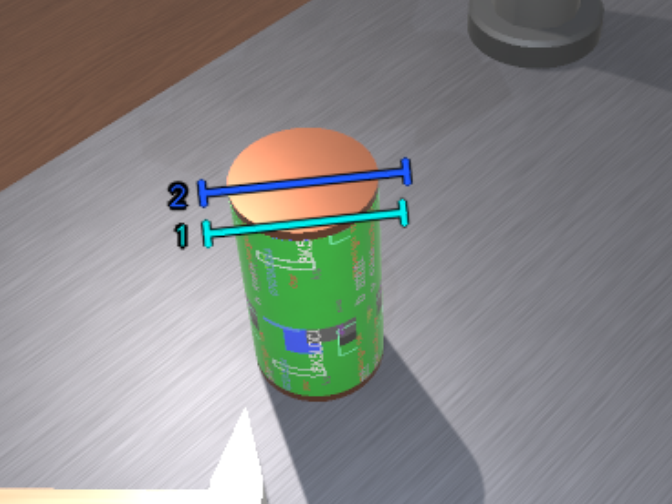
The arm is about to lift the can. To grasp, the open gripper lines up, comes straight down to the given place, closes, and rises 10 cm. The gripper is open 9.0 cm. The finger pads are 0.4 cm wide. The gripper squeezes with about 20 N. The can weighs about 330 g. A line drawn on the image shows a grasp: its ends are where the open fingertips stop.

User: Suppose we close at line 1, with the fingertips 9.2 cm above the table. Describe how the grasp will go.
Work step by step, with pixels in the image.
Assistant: Open fingertips: (207, 233) and (403, 212)
Way in: clear.
The fingers overlap it by 3.0 cm from their tips.
Width at the pads: 6.5 cm
Once gripped, the pads press on it head-on.
Weight: about 330 g
Center of mass: (311, 270), 0.2 cm horizontally from the middle of where it's gripped
The pads can hold that.
Answer: It's held firmly, and lifts cleanly.
